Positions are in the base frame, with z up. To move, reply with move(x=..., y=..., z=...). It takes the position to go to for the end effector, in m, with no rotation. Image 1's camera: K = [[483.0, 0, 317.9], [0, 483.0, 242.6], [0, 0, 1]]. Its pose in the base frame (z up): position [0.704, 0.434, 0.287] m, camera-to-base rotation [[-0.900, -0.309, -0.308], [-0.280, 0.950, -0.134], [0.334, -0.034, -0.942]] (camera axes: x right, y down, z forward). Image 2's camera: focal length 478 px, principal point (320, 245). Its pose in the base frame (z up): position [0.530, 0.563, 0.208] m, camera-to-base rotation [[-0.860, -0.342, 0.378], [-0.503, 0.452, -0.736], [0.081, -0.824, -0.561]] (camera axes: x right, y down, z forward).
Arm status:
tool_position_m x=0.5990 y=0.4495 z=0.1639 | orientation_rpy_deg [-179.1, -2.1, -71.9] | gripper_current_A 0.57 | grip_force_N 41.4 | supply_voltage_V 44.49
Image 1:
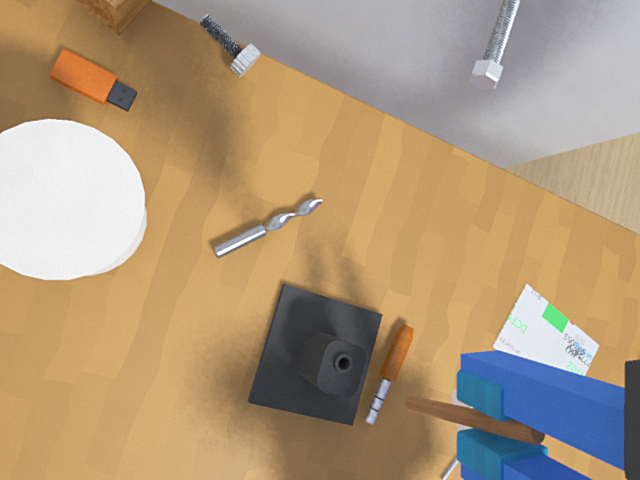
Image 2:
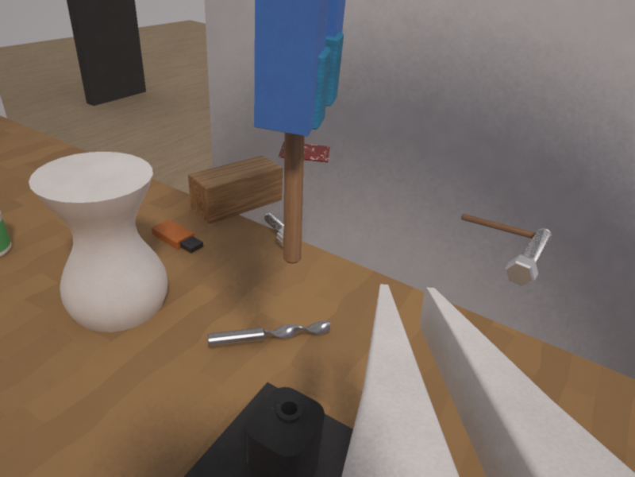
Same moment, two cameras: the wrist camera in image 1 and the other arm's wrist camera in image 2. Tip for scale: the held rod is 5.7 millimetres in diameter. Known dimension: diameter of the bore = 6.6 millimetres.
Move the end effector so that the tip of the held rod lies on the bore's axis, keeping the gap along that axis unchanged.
move(x=0.5971, y=0.4482, z=0.1639)
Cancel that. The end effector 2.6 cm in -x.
move(x=0.5730, y=0.4495, z=0.1639)
